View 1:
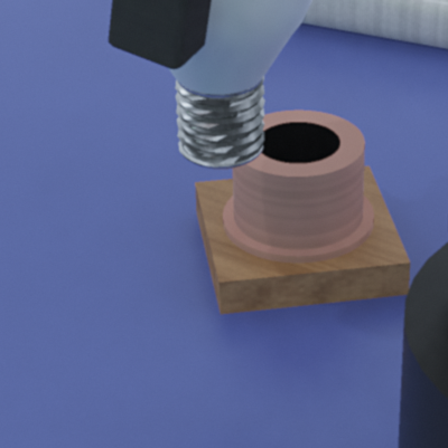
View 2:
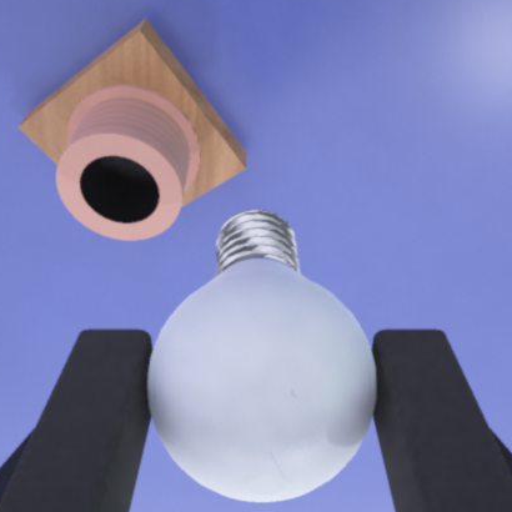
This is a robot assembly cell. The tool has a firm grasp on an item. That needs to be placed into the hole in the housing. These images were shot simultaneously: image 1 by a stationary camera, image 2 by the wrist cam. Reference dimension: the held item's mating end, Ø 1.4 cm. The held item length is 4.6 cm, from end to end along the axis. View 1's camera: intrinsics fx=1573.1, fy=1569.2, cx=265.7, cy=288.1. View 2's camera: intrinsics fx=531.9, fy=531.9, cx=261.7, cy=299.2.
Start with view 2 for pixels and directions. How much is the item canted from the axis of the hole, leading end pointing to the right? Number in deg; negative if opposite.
-2
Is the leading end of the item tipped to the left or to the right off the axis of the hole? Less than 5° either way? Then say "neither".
neither
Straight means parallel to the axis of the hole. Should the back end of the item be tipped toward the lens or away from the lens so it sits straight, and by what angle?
Away from the lens, 2°
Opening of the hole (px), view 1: (298, 142)
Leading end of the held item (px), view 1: (221, 147)
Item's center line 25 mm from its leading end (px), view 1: (217, 7)
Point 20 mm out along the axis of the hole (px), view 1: (298, 39)
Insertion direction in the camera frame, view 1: [0.01, 0.82, 0.58]
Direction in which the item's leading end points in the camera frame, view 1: [0.00, 0.79, 0.61]
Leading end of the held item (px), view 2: (256, 240)
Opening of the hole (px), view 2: (120, 191)
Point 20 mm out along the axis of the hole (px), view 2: (95, 258)
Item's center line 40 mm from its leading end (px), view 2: (264, 437)
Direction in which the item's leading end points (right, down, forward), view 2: [-0.03, -0.68, 0.74]
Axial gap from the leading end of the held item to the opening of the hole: 12 mm
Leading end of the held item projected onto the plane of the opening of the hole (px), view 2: (257, 201)
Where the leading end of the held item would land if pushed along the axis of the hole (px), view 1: (223, 212)
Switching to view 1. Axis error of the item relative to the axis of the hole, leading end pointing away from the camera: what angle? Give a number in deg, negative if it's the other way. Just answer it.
+3
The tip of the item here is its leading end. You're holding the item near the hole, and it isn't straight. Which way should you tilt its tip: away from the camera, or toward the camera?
toward
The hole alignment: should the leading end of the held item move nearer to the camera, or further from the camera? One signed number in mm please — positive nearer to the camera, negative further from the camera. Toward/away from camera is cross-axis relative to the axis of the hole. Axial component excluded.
-23
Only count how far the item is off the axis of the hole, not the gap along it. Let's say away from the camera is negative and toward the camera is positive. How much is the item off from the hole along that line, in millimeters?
+23 mm
